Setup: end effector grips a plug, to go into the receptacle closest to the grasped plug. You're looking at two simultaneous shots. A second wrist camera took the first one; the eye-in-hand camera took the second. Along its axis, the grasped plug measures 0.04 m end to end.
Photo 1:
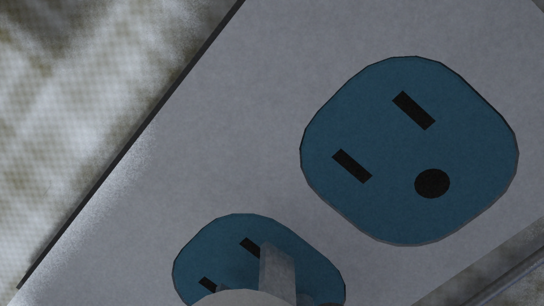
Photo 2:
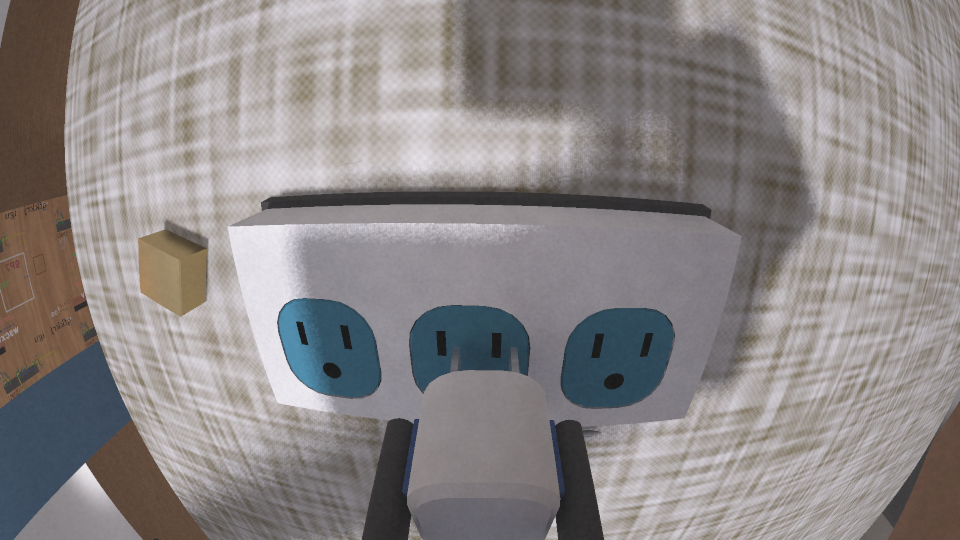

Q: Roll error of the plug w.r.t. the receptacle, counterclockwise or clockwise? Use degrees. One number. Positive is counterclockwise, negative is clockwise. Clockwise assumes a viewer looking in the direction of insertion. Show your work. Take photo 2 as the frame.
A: Across its leading end, its midline runs from [454, 371] to [514, 371]
Matched to the receptacle, that would run from [454, 371] to [514, 371]
So it's rolled about 0°
So: 0

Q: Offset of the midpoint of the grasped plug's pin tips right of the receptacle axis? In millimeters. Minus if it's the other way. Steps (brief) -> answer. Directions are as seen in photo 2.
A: Leading end at [484, 371], receptacle at [469, 362]
Gap along the axis ≈ 1.1 mm
Pushed straight in, it lands at [485, 368]
Its miss has a component of 16.4 px right
Scale that way ≈ 4.2 px/mm
Offset = 16.4 / 4.2 = 3.9 mm
So: 3.9

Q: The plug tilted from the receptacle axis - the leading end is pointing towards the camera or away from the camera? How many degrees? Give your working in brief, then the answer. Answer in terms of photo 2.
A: Leading end at [484, 371]
30 mm back along its center line: [483, 485]
If it were straight, that would be at [477, 474]
The difference has a component of 11.5 px away from the camera
At about 3.09 px/mm, that's 11.5 / 3.09 = 3.7 mm
Its rear end leans asin(3.7 / 30) = 7° that way, so its leading end points towards the camera
So: Towards, 7 deg

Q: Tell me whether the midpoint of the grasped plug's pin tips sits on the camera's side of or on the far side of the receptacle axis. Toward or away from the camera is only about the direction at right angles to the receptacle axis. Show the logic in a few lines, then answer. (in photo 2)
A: Photo 2: leading end at [484, 371], receptacle at [469, 362]
Photo 1: leading end at [276, 285], receptacle at [257, 287]
Let g be the gap along the axis, d the offset away from photo 2's camera, and s the offset to the right in photo 2
s ≈ 3.9 mm
In photo 2 it looks 1.7 mm out along the axis: 0.6 g + 0.8 d - 0.03 s = 1.7
In photo 1 it looks 3.3 mm across the axis (right is positive): 0.83 d + 0.56 s = 3.3
Solving: g = 1.2 mm, d = 1.3 mm
So: Far side
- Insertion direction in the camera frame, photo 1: [0.13, -0.43, 0.89]
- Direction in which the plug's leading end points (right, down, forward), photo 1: [0.01, -0.49, 0.87]
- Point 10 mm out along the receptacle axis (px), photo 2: [465, 389]
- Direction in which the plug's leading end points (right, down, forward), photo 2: [0.01, -0.49, 0.87]
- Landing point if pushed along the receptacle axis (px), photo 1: [277, 281]

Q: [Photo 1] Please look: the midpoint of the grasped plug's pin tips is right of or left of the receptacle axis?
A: Right

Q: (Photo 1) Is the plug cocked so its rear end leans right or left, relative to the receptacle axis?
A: Right

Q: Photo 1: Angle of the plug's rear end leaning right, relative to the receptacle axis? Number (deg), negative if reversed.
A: 7
